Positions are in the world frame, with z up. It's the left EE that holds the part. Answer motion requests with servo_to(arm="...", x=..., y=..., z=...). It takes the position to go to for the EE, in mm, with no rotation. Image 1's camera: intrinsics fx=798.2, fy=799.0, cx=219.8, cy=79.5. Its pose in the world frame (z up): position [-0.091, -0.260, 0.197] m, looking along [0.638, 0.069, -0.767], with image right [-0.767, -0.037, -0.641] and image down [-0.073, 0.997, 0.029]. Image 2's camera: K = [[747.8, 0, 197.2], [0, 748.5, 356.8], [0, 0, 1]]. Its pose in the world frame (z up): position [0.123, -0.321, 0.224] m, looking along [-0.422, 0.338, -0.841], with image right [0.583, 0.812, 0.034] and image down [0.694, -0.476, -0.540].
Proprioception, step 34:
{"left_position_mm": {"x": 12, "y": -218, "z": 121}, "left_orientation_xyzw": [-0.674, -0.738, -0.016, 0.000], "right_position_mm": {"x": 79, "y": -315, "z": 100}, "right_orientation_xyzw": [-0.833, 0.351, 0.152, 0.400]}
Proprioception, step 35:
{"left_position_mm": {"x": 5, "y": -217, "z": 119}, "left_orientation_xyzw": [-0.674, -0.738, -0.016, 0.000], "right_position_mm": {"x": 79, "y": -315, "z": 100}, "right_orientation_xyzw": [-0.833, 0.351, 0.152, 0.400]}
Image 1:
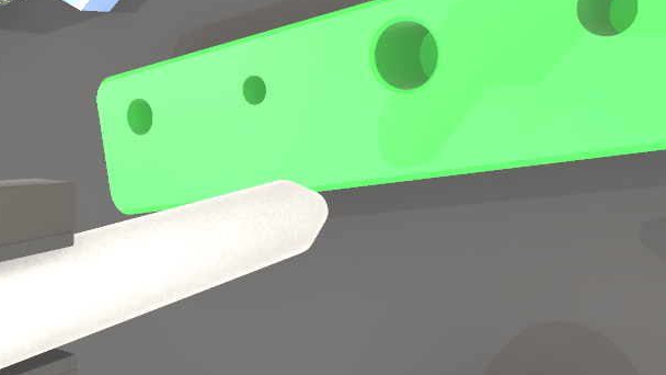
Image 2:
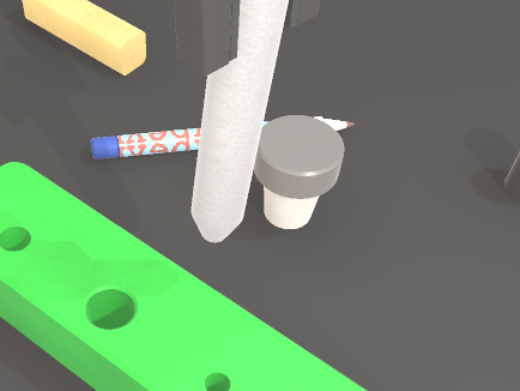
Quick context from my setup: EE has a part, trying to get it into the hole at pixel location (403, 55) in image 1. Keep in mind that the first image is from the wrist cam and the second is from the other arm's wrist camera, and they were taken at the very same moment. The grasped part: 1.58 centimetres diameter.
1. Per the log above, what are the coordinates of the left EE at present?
{"x": 5, "y": -217, "z": 119}
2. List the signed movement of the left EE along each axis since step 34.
{"x": -7, "y": 1, "z": -2}
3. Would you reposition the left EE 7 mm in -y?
servo_to(arm="left", x=5, y=-224, z=119)
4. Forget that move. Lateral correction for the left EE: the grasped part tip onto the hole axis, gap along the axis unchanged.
servo_to(arm="left", x=-3, y=-251, z=119)
